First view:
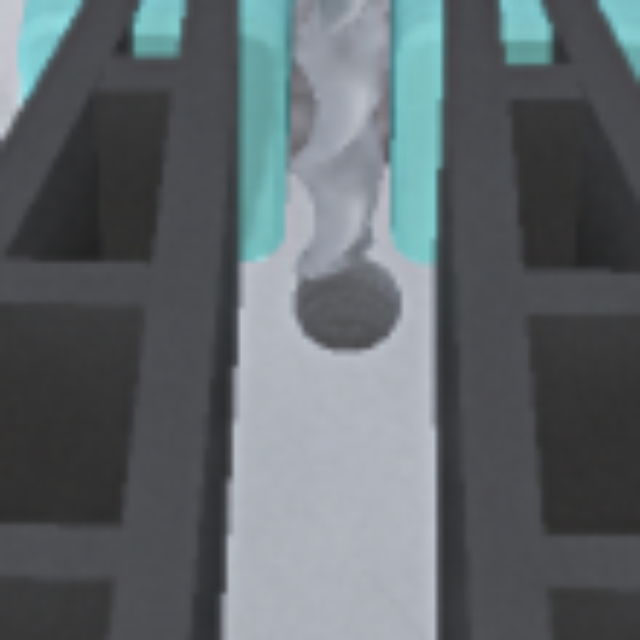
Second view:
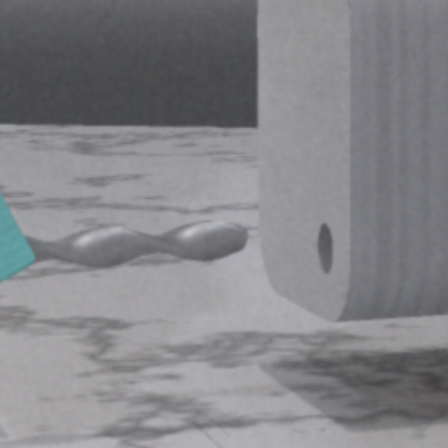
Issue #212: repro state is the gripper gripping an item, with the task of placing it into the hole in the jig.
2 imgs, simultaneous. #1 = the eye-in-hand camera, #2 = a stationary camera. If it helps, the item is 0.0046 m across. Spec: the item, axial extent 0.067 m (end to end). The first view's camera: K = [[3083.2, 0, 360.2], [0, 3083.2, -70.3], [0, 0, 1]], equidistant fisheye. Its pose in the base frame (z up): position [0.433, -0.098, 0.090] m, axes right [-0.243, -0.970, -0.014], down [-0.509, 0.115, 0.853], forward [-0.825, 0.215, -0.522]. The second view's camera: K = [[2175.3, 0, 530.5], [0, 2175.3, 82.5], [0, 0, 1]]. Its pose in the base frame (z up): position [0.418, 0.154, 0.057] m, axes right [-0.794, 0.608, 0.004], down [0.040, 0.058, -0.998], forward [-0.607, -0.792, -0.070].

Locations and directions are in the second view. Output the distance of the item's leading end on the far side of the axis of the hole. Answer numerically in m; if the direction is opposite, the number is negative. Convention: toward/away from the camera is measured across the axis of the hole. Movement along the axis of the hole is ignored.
-0.0010
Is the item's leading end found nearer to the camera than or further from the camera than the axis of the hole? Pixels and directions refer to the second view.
nearer
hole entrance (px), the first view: (347, 303)
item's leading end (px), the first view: (334, 253)
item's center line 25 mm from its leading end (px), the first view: (340, 7)
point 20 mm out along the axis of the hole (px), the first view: (352, 133)
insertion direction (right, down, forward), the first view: [-0.01, 0.52, 0.85]
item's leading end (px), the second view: (243, 239)
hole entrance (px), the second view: (325, 248)
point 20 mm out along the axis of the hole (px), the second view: (154, 257)
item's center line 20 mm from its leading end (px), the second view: (66, 249)
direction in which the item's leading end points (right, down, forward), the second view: [0.93, -0.03, 0.38]
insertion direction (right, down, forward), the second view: [0.92, -0.02, 0.38]
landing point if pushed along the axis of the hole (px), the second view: (327, 234)
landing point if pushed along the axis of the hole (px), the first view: (332, 331)
